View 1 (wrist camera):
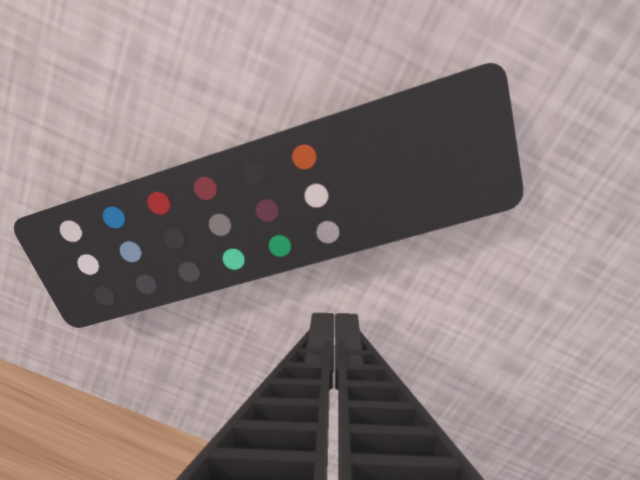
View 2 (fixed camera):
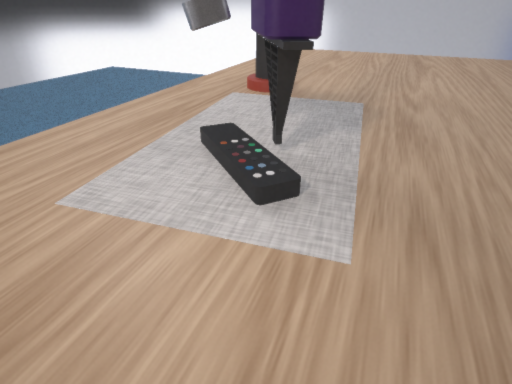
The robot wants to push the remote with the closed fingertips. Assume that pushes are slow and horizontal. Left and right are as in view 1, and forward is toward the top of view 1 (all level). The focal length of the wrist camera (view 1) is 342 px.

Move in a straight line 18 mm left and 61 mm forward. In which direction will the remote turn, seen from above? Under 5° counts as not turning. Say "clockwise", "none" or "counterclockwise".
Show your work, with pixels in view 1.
The push goes from (334, 321) to (279, 143).
In view 1, it goes mostly up.
The center of mass is at (261, 208). Projected to the push's height, it's at (258, 211).
The push's line passes right of the center of mass.
Pushing up, right of the center of mass, turns it counterclockwise.
Answer: counterclockwise
